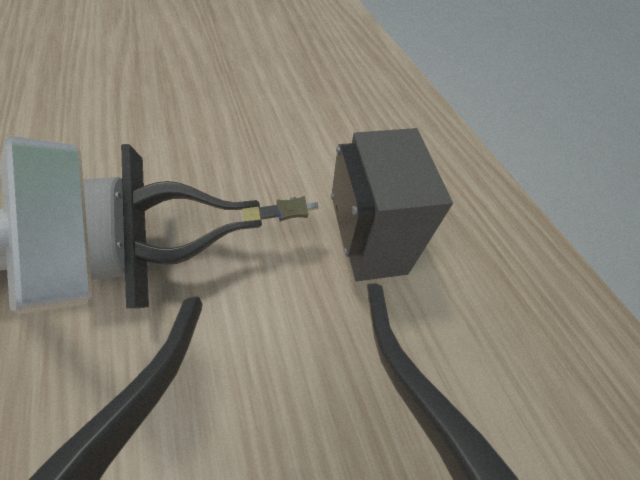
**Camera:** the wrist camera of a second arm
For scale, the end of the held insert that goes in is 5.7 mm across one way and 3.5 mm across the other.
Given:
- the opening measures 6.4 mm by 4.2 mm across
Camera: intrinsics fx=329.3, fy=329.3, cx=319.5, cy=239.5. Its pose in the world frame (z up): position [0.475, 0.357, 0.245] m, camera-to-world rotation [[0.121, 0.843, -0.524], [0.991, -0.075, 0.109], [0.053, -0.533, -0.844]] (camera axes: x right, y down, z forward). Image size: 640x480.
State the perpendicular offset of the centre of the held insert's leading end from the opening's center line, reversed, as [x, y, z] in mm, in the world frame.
[3.9, 0.2, -1.9]
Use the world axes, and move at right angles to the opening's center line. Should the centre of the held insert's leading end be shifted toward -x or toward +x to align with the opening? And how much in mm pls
3.9 mm +x
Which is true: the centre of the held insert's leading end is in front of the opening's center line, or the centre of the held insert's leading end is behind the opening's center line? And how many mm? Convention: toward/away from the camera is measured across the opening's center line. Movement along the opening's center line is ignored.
Unclear from this view: probably between 7.0 mm in front and 10.0 mm behind. I'd look again from closer, or from another side.
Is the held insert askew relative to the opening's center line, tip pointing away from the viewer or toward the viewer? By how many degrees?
1° away
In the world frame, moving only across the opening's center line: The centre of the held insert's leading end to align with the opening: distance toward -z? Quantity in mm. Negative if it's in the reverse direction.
1.9
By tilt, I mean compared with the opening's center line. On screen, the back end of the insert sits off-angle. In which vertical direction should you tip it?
Up
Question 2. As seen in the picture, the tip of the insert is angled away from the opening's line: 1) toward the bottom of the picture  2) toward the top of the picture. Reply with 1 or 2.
2
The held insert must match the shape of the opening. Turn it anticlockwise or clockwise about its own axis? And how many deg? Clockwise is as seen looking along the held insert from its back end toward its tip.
Hard to tell from this view: probably between 28° clockwise and 36° anticlockwise. I'd look again from closer, or from another side.
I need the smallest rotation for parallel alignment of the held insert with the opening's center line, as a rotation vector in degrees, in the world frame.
[-1, 0, -3]
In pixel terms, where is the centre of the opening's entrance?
(336, 208)
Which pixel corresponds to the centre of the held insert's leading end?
(318, 205)
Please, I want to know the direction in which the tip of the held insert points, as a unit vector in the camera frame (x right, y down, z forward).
[0.98, -0.16, 0.15]
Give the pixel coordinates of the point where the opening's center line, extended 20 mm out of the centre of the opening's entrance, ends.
(311, 211)
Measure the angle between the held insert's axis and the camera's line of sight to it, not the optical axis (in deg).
81
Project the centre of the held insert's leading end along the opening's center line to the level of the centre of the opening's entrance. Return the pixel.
(336, 203)
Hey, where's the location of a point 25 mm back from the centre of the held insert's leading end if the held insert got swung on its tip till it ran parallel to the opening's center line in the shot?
(285, 208)
